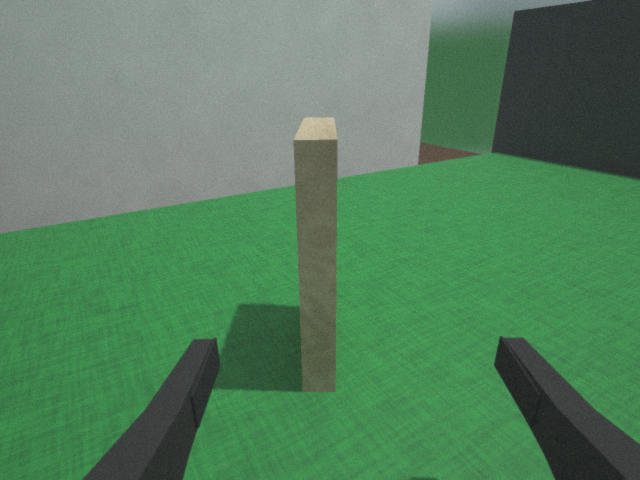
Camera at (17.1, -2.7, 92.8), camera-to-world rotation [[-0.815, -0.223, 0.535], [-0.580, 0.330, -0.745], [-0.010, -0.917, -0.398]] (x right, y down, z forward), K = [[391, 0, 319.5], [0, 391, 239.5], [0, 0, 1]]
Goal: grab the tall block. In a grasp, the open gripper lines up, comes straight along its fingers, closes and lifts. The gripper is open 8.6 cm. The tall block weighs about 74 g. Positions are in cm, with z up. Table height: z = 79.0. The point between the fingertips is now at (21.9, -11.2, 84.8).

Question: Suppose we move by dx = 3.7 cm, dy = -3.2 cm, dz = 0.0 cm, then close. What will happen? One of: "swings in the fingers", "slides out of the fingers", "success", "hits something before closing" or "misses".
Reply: success

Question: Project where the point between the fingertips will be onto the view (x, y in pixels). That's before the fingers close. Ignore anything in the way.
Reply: (319, 276)

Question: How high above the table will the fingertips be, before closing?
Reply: 5.8 cm

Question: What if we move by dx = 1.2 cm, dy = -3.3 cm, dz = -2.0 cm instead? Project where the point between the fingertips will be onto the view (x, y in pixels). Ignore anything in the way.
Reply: (371, 335)

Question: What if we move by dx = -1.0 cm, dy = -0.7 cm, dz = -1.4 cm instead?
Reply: (393, 386)

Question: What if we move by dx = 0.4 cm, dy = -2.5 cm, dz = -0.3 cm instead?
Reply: (381, 317)

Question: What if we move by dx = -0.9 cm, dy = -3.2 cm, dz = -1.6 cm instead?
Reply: (418, 349)

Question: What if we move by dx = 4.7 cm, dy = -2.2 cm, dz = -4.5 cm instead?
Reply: (289, 365)

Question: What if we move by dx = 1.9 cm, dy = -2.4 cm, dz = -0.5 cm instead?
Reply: (346, 308)
